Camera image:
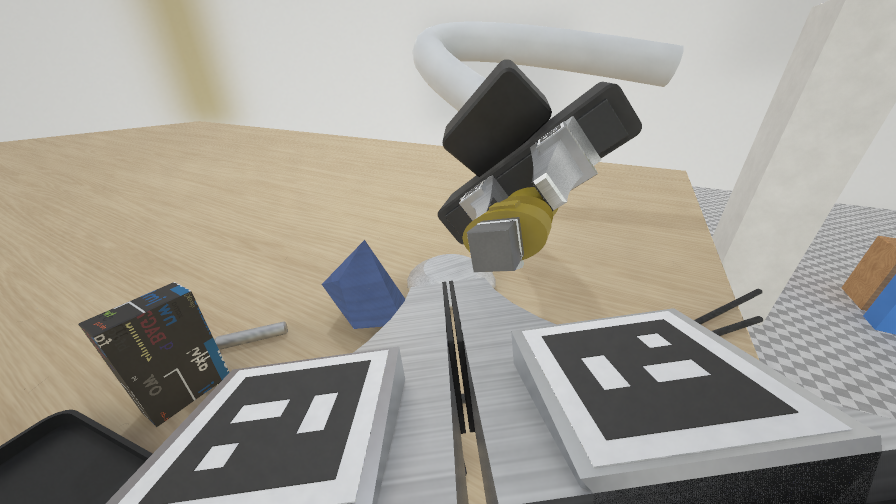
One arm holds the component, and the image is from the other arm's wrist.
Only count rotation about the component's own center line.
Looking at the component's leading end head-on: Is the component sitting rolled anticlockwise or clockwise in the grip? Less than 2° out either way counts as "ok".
clockwise
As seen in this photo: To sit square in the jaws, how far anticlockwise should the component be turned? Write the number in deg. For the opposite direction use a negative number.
26.2
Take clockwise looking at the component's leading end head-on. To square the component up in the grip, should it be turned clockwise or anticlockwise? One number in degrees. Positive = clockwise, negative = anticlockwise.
-26.2
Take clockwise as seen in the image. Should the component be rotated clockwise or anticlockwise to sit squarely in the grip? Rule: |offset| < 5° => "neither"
anticlockwise
